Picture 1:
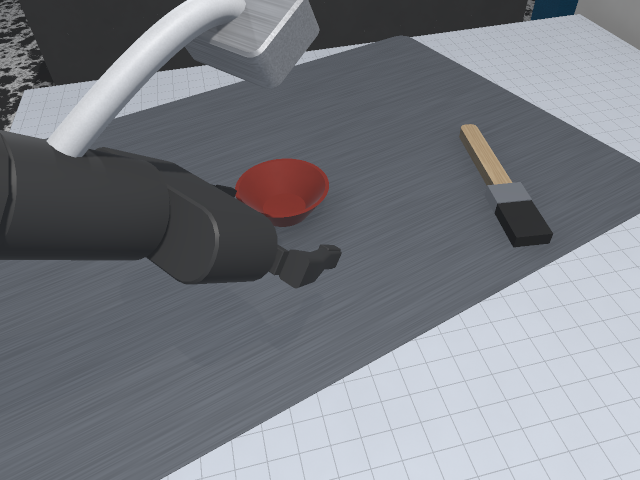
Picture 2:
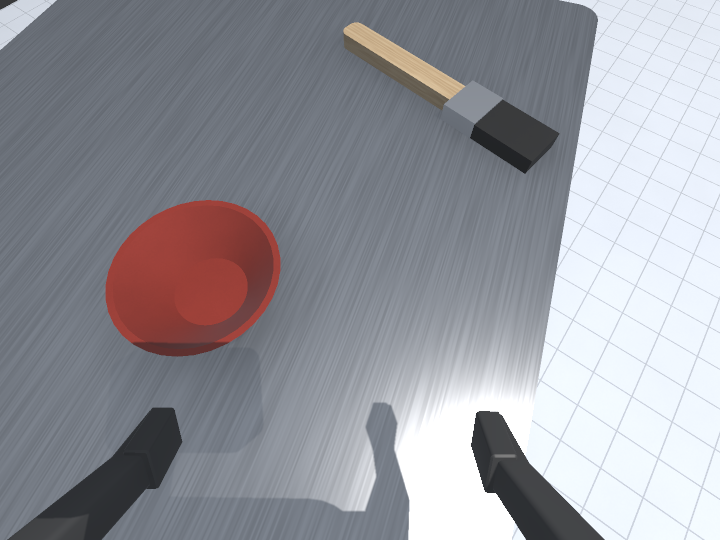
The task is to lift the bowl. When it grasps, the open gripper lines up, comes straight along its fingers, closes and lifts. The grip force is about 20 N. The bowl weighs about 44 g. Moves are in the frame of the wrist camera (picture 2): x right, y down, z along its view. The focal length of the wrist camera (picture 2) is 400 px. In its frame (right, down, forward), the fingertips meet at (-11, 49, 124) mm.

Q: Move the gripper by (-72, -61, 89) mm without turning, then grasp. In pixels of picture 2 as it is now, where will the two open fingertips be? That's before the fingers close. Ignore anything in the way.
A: (119, 246) and (289, 248)

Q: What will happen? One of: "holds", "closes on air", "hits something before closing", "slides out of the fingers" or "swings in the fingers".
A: holds

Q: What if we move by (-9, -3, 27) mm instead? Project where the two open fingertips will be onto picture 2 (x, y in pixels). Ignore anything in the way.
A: (187, 389) and (427, 392)

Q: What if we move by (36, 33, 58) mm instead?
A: (315, 447) and (515, 450)

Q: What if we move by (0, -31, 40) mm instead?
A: (222, 311) and (445, 313)

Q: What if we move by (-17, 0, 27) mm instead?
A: (166, 397) and (408, 400)
